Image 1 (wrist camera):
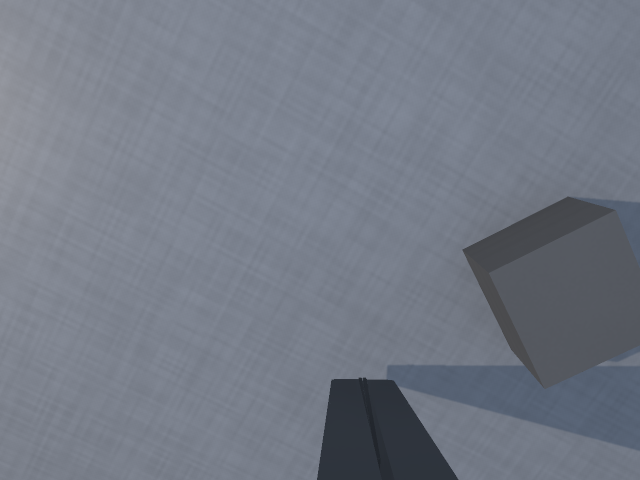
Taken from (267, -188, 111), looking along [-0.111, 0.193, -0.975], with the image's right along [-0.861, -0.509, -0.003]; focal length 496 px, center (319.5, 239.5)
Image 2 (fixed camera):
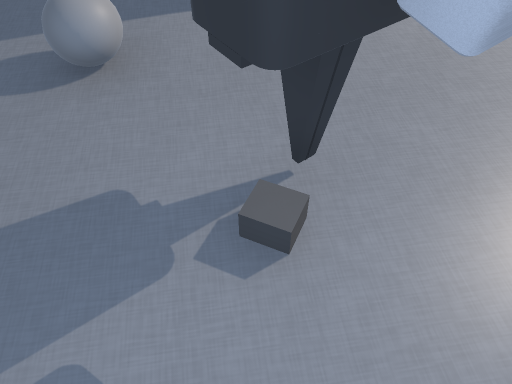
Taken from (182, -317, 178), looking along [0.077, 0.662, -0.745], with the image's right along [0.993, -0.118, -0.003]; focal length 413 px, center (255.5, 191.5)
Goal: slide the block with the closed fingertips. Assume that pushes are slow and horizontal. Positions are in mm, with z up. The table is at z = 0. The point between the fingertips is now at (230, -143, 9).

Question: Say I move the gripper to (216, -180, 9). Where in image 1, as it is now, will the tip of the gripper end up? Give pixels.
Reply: (504, 284)

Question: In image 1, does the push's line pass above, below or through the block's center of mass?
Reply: Above it

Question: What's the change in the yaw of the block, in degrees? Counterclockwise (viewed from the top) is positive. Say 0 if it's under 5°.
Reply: -22

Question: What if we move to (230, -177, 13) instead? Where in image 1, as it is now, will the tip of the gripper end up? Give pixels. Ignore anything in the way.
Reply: (448, 270)
